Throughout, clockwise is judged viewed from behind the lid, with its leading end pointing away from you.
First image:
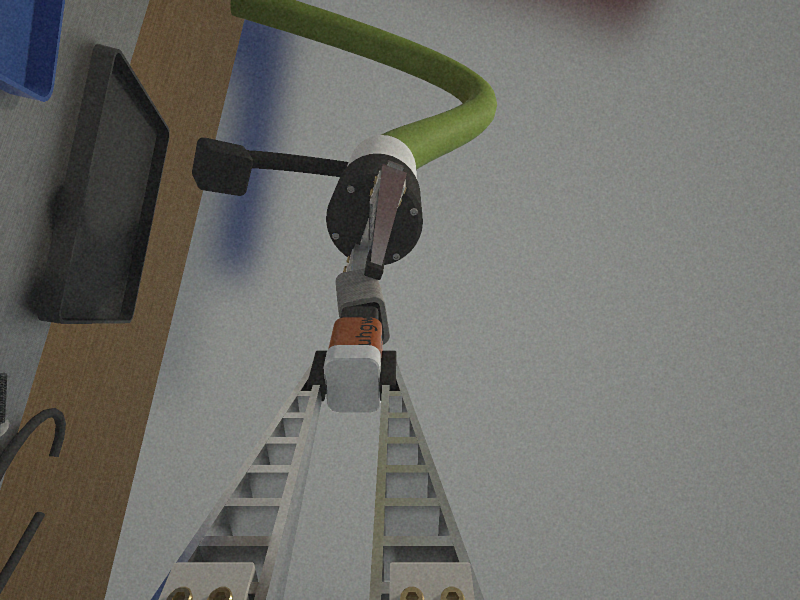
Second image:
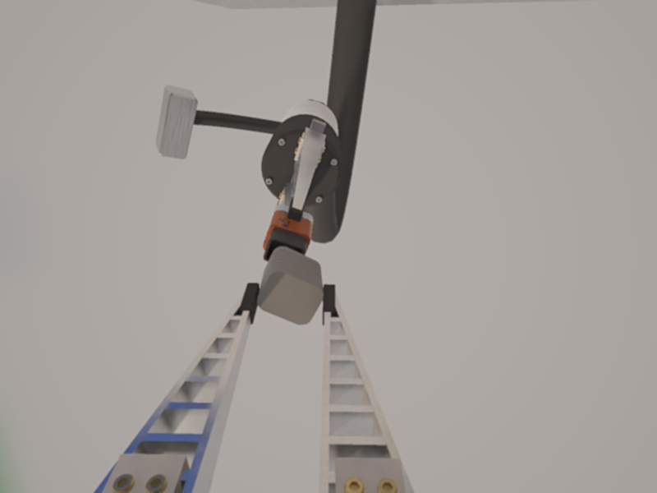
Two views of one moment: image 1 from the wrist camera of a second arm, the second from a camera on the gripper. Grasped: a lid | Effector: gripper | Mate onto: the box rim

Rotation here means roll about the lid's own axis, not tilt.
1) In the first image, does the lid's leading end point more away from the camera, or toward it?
toward
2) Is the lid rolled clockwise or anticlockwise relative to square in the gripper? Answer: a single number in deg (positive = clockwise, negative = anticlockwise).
27
